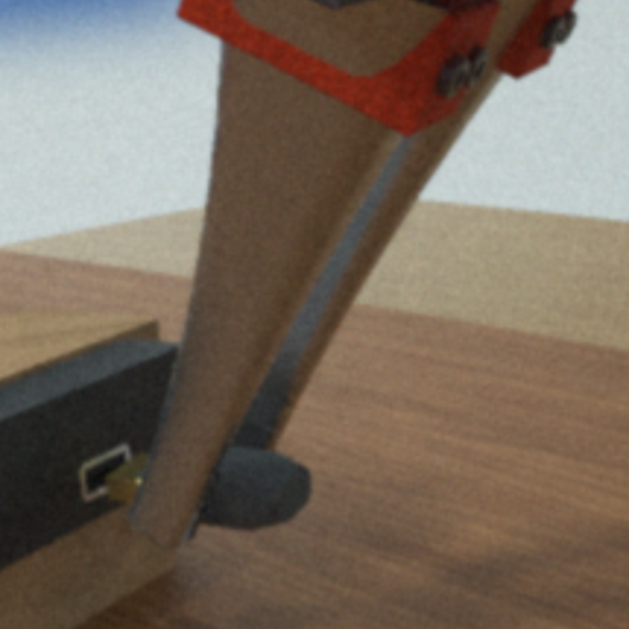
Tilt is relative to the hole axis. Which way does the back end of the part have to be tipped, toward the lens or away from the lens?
Toward the lens

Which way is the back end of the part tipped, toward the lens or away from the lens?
Away from the lens

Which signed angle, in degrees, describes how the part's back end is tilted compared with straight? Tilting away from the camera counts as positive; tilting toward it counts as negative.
+2°

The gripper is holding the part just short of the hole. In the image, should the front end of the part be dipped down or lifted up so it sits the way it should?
up

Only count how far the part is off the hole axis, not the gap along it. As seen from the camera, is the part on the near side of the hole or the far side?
far
